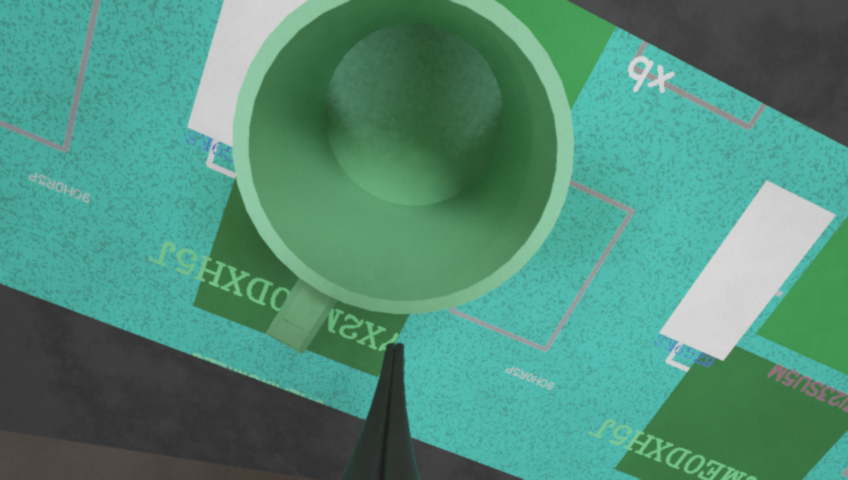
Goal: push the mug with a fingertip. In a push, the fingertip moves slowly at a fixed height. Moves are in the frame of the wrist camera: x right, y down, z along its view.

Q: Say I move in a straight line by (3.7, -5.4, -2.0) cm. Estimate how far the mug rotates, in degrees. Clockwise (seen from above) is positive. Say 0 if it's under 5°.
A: -29
